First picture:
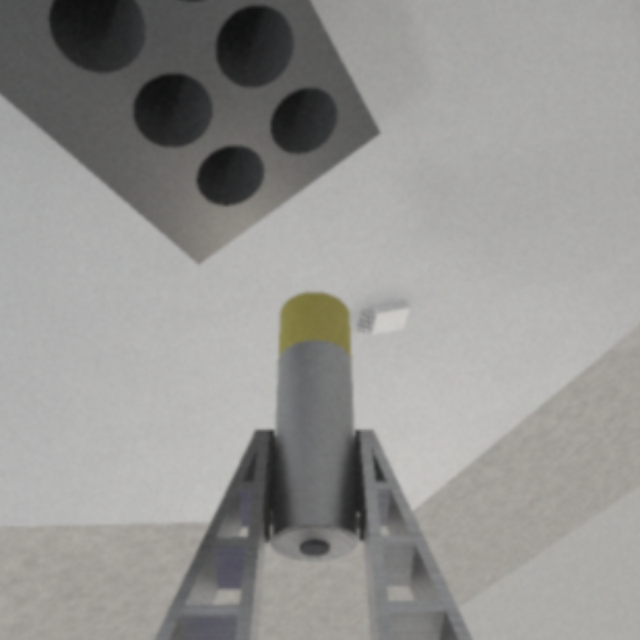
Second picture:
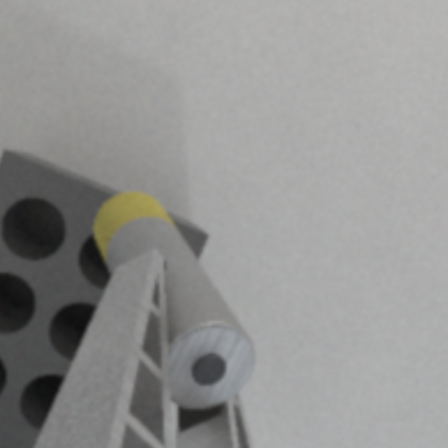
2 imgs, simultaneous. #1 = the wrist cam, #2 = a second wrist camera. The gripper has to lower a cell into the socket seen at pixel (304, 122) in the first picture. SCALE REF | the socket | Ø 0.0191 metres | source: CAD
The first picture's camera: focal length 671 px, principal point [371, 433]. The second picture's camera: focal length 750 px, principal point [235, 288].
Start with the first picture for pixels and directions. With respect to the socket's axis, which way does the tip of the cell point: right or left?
Right

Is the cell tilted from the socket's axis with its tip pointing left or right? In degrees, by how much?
19° right

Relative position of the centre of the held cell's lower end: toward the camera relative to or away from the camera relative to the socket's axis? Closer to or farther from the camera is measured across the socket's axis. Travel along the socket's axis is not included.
Away

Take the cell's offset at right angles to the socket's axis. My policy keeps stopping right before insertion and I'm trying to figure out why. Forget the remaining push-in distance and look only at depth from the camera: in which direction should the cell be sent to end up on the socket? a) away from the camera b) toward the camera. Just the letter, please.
b

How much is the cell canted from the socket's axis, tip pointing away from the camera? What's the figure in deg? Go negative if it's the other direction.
+11

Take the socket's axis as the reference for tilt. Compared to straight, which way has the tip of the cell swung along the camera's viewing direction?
Away from the camera
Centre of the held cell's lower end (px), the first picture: [315, 316]
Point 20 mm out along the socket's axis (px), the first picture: [332, 169]
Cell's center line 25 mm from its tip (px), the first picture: [315, 392]
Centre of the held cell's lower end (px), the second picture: [130, 225]
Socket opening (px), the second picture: [33, 229]
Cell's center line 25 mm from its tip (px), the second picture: [154, 269]
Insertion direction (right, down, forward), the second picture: [-0.16, -0.16, 0.97]
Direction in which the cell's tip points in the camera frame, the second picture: [-0.33, -0.46, 0.83]
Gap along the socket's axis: 0.043 m
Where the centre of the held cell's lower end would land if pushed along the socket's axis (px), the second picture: [127, 214]
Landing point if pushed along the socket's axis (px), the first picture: [260, 208]

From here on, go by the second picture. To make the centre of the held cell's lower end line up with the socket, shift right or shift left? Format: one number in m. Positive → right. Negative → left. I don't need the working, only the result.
-0.028
